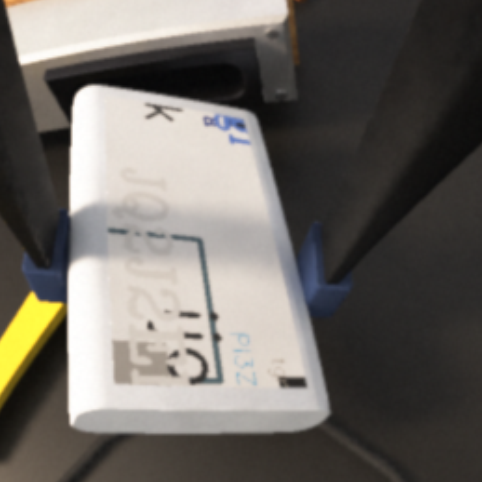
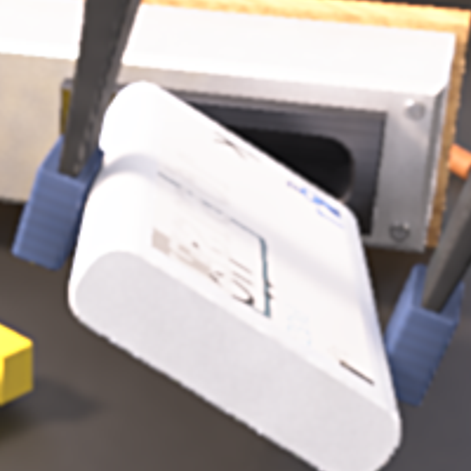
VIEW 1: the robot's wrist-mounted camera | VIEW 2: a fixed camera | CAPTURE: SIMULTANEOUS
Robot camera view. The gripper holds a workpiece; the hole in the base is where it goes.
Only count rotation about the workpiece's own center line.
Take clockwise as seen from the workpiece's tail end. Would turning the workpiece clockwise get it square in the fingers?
no

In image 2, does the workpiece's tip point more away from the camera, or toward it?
away
